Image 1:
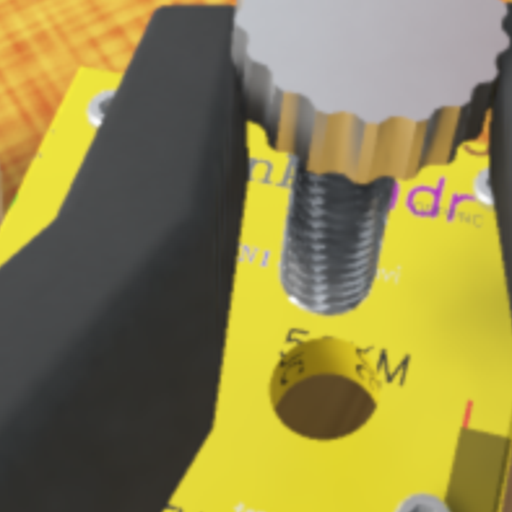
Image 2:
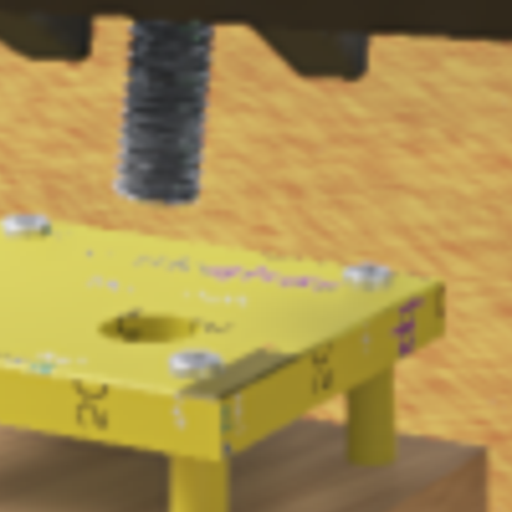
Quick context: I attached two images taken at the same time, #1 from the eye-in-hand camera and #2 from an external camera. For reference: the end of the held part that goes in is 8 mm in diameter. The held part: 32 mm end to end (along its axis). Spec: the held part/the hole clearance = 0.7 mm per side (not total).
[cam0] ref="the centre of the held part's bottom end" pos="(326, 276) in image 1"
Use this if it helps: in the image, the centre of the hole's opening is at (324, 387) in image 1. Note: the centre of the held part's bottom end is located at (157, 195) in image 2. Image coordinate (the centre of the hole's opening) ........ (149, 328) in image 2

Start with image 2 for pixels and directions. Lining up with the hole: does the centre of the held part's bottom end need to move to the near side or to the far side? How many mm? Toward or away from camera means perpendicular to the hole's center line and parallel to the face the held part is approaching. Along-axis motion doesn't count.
3 mm to the near side
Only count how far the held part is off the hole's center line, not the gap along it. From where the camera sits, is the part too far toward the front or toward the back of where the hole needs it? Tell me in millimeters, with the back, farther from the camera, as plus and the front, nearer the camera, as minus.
+3 mm
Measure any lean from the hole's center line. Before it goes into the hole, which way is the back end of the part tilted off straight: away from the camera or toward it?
The back end is tilted 2° toward the camera.
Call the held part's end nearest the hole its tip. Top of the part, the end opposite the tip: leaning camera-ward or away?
Camera-ward
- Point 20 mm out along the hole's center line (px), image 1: (319, 248)
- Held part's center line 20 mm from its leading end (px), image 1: (354, 119)
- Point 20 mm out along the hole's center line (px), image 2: (140, 113)
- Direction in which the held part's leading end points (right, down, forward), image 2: [-0.16, 0.90, 0.41]
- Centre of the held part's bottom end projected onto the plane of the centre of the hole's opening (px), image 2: (161, 320)
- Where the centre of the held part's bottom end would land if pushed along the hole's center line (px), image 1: (329, 355)
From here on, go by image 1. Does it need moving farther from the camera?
No.
